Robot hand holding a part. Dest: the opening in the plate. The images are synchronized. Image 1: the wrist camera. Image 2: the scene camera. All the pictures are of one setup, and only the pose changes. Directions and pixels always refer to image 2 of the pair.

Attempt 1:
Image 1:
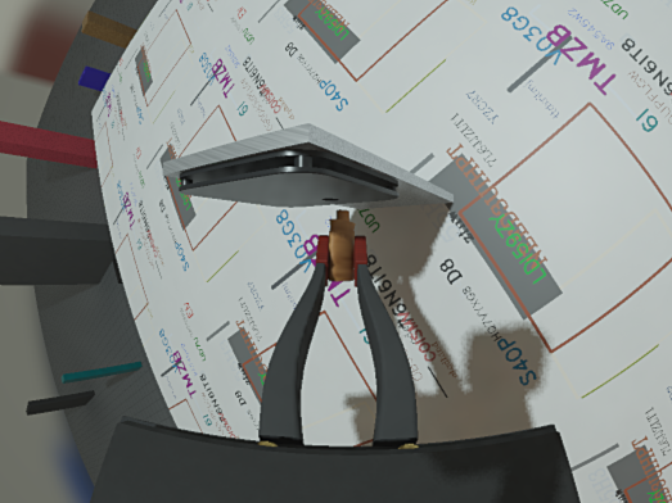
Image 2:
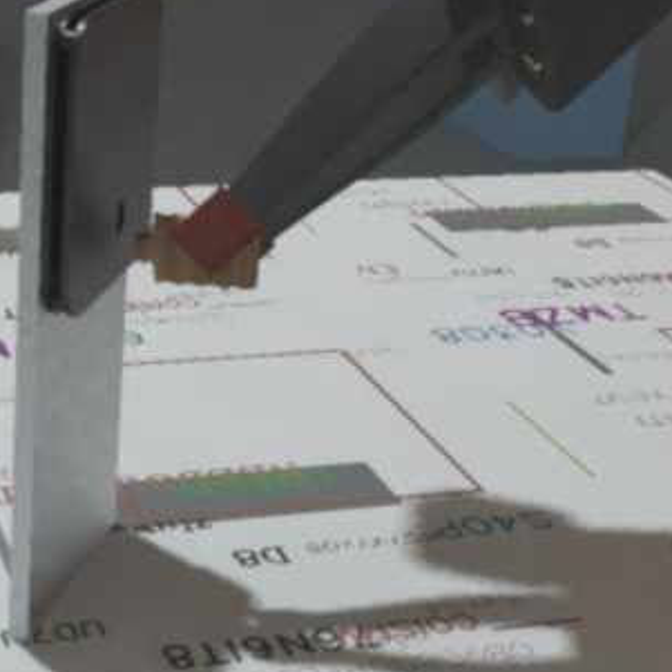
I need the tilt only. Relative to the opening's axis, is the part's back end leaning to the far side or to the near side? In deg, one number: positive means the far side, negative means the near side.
-0.8

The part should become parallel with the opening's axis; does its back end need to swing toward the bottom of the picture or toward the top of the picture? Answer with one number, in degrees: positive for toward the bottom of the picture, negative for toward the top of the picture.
4.5

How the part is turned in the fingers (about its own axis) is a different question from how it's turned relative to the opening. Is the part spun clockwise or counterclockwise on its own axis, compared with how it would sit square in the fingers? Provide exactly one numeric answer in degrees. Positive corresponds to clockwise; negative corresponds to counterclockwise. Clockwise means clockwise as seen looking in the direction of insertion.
-30.9

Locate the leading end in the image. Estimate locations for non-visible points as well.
[137, 246]

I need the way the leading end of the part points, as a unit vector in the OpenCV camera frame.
[-0.96, -0.08, 0.27]

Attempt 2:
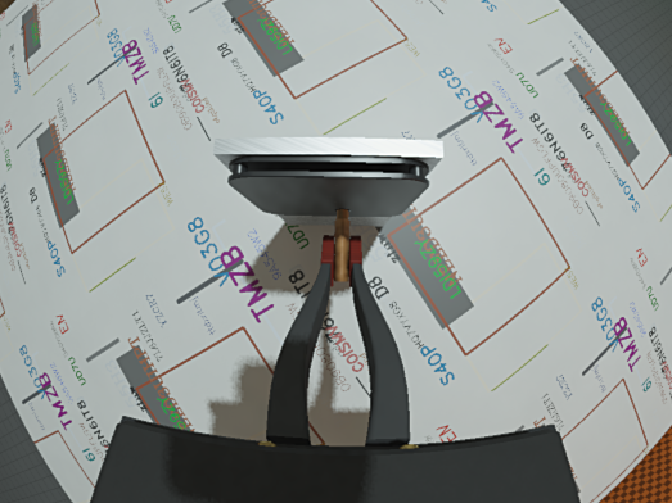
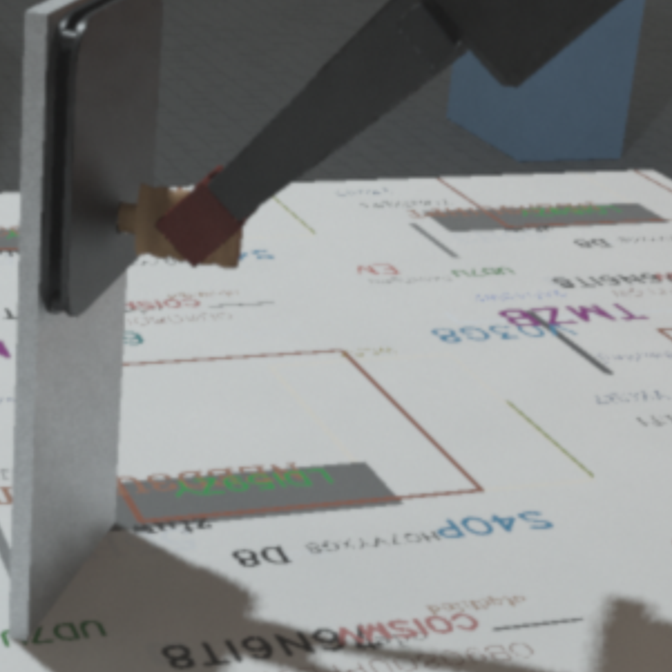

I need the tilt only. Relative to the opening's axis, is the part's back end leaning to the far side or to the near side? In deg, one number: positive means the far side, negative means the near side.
0.0

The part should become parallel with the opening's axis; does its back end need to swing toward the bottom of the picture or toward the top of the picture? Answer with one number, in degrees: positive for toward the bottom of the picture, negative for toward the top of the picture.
0.0

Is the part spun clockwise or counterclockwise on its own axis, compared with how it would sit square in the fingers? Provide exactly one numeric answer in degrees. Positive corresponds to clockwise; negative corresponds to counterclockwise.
0.0

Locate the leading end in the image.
[121, 216]

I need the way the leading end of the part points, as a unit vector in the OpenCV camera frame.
[-0.95, -0.16, 0.26]
